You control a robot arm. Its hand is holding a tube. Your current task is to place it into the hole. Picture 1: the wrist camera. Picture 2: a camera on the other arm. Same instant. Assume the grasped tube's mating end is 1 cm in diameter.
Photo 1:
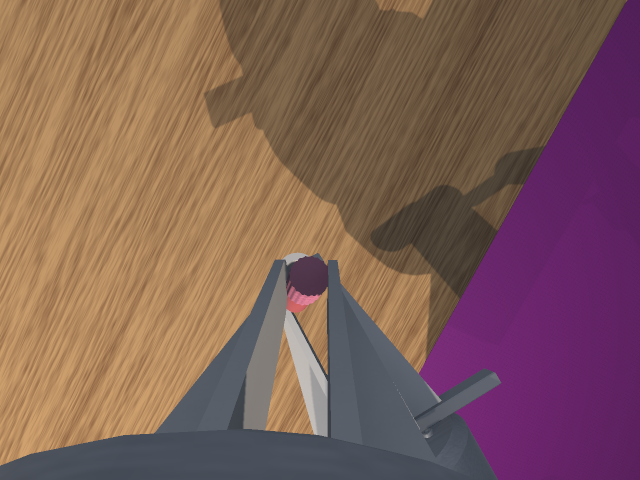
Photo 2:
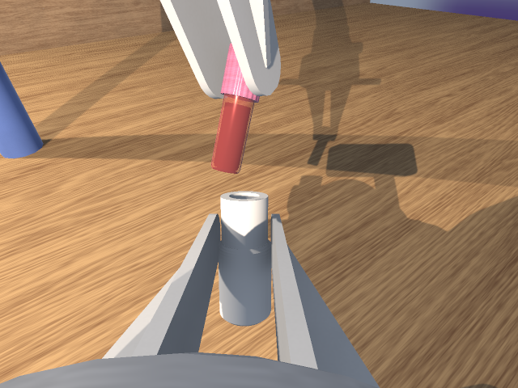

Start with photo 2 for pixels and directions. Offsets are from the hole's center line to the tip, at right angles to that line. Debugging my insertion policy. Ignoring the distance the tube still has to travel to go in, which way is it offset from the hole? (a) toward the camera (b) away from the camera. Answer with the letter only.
a
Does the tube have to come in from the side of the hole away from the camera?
No
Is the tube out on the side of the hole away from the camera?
No
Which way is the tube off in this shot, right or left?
It's off to the left.
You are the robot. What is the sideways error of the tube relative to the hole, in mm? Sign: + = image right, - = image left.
-7 mm
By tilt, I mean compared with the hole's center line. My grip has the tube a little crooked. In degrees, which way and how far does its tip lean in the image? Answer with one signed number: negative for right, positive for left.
12°
